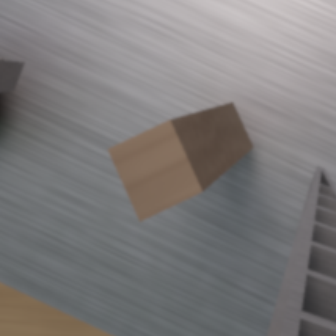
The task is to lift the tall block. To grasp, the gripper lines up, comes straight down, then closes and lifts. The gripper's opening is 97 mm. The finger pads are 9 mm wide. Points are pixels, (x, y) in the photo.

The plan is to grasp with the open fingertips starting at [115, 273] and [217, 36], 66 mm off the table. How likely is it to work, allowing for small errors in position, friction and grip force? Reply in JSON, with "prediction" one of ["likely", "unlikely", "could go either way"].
{"prediction": "could go either way"}
